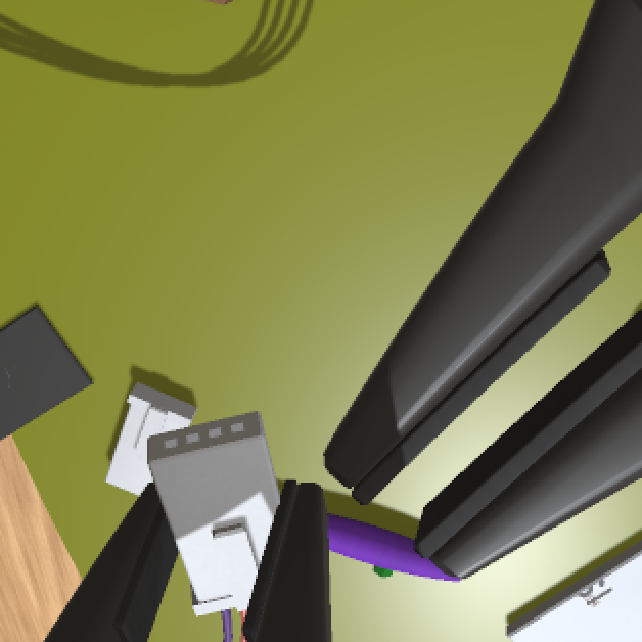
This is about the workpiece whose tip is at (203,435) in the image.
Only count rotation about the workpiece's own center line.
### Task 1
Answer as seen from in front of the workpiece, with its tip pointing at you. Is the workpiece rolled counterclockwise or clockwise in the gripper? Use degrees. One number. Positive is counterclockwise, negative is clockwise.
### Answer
19.7
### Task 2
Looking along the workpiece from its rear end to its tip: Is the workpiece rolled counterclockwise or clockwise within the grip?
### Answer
clockwise
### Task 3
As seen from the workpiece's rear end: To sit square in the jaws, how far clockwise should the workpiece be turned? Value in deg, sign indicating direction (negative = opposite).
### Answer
-19.7
